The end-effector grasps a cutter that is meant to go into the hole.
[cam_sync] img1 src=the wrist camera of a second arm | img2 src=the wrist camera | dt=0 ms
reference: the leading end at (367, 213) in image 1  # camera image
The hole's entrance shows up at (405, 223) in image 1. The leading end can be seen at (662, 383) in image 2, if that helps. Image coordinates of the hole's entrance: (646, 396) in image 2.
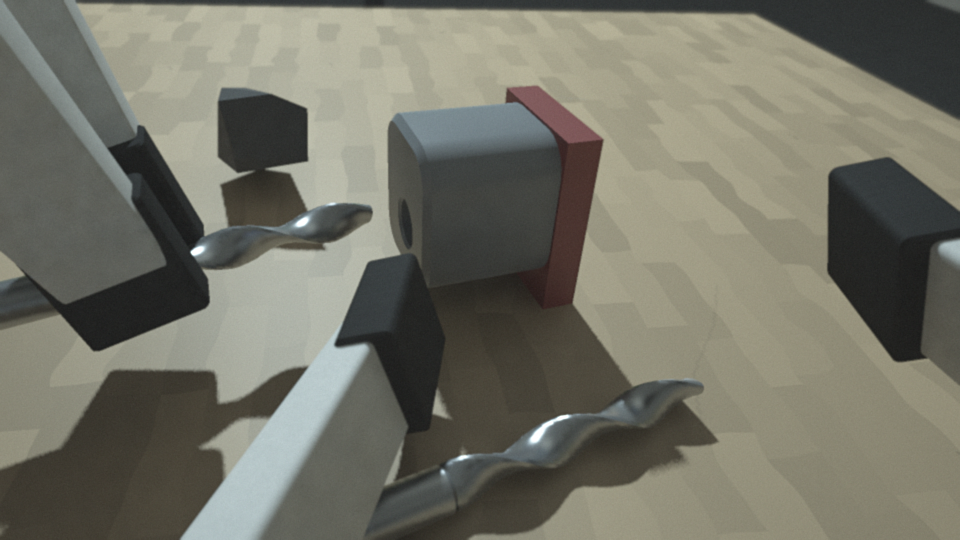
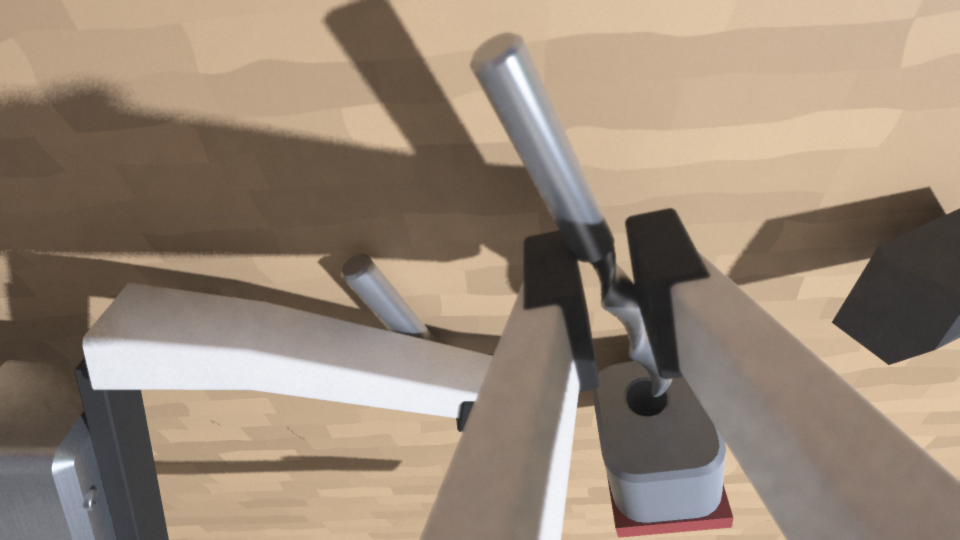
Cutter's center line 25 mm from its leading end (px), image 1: (263, 239)
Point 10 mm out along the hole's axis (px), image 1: (363, 229)
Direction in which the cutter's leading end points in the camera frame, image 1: [0.84, -0.27, 0.46]
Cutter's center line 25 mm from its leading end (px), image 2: (637, 334)
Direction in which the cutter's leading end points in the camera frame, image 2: [0.45, 0.61, 0.65]
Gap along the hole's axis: 8 mm
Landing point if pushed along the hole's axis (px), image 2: (663, 398)
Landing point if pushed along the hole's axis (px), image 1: (400, 209)

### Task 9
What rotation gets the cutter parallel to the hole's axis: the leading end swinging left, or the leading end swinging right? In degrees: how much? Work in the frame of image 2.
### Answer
11° left

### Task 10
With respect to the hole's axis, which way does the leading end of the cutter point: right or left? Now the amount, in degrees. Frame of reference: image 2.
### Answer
11° right

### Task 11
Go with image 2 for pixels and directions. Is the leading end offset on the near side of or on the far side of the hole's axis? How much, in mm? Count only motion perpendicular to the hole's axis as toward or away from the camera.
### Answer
1 mm to the near side

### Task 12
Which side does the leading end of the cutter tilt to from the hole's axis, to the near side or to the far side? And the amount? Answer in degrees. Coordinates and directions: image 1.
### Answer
10° to the far side
